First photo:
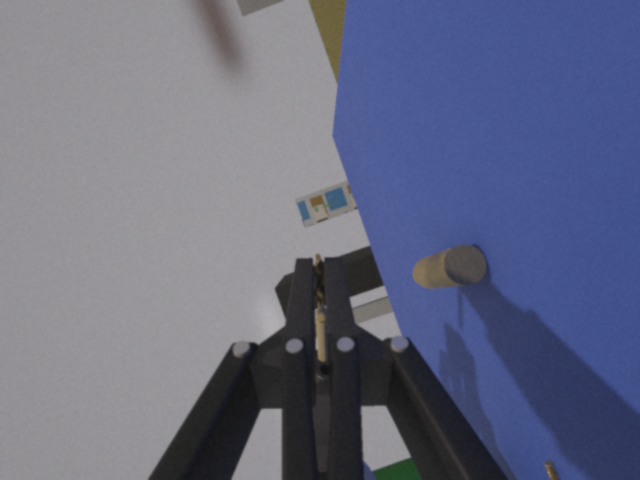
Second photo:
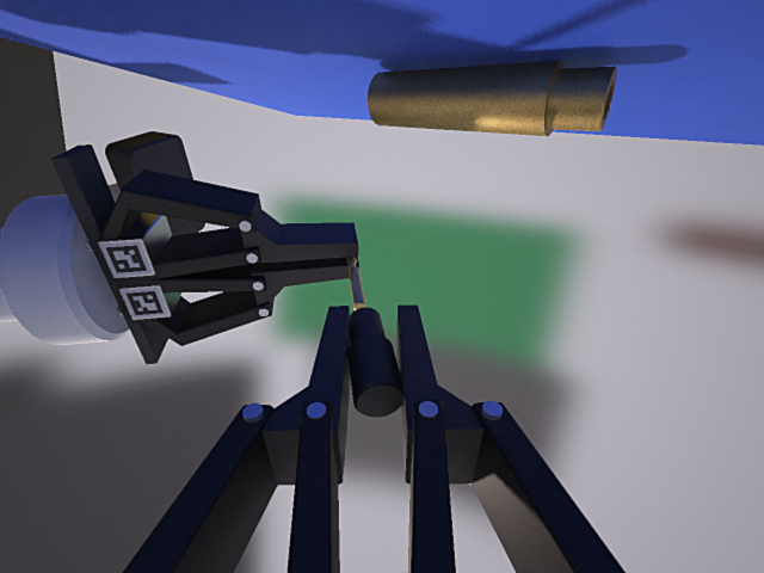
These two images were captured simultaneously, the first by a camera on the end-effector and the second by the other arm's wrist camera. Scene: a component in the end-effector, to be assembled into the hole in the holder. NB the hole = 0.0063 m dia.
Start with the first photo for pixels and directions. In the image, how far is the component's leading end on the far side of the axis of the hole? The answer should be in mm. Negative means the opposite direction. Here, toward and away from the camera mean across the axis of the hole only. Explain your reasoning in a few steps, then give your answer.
The first photo: leading end at (323, 357), hole at (326, 368)
The second photo: leading end at (360, 307), hole at (364, 319)
Let g be the gap along the axis, d the offset away from the first photo's camera, and s the offset to the right in the first photo
s ≈ -1.3 mm
In the first photo it looks 5.1 mm out along the axis: 0.58 g + 0.82 d = 5.1
In the second photo it looks -0.7 mm across the axis (right is positive): 0.99 d + 0.14 s = -0.7
Solving: g = 9.5 mm, d = -0.5 mm
Answer: -0.5
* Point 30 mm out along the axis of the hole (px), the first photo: (324, 328)
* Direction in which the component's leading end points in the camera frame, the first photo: [0.05, 0.84, 0.55]
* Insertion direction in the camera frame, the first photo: [0.05, 0.83, 0.55]
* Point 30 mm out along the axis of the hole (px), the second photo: (356, 276)
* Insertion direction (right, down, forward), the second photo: [0.14, 0.54, -0.83]
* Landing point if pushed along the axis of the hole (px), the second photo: (363, 322)
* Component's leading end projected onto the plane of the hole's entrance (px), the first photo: (324, 369)
